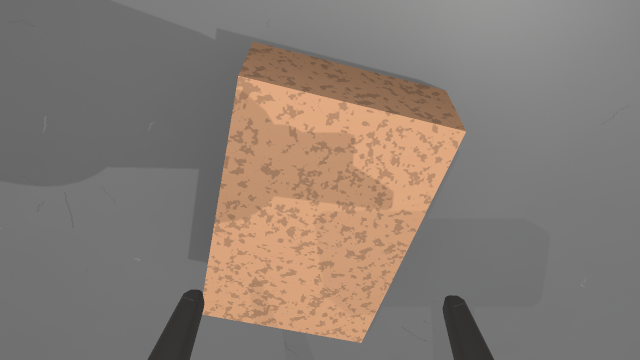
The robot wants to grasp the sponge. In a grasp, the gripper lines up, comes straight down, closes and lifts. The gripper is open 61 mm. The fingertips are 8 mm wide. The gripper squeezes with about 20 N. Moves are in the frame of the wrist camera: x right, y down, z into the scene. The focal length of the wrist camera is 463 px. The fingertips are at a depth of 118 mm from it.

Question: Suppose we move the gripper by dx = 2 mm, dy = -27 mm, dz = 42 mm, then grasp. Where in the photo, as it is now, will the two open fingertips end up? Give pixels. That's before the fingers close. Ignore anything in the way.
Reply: (240, 189) and (417, 193)

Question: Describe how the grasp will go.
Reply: A finger hits the sponge on the way in.

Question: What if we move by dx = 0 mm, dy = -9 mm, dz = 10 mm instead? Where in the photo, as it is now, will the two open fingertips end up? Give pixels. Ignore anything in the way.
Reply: (212, 256) and (433, 260)
